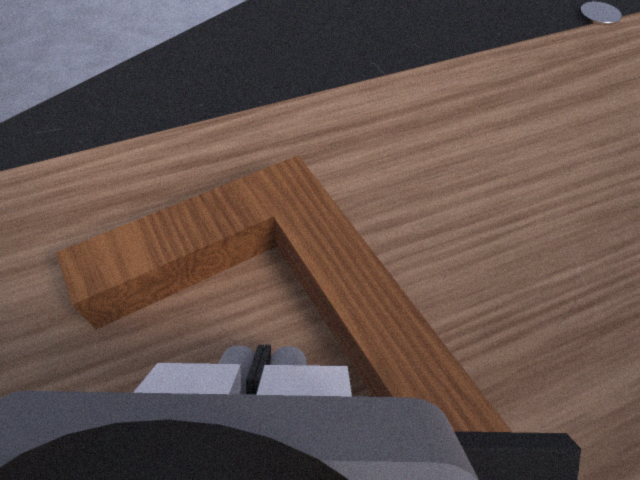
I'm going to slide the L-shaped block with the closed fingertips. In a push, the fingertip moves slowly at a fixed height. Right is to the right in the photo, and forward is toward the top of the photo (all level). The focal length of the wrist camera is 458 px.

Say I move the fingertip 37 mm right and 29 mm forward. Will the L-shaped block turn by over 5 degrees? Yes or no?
Yes
